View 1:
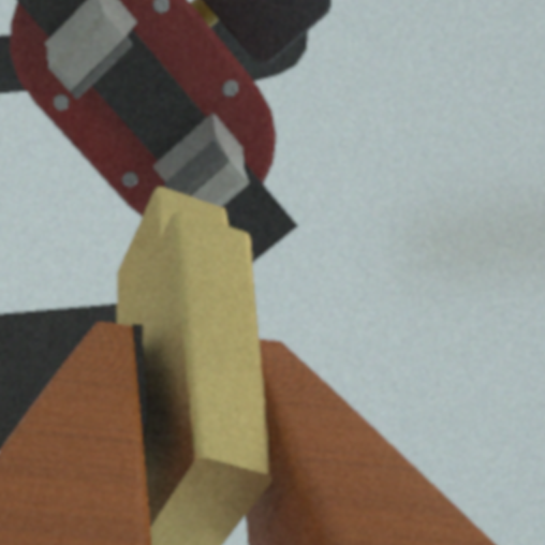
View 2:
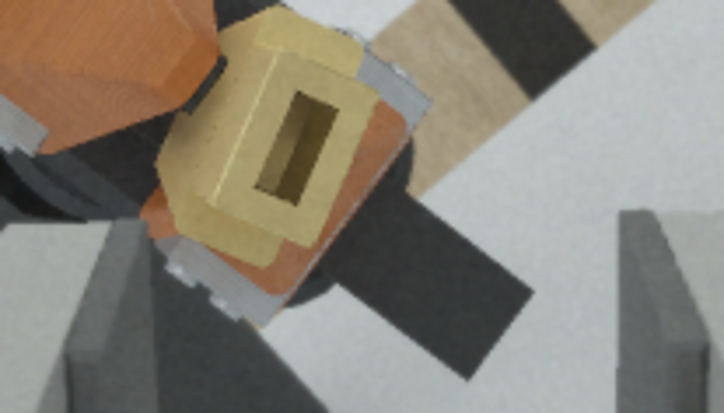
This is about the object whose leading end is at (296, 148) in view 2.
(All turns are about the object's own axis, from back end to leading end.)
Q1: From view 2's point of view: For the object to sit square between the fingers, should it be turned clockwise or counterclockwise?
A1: clockwise

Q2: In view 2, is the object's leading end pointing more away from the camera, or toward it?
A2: toward
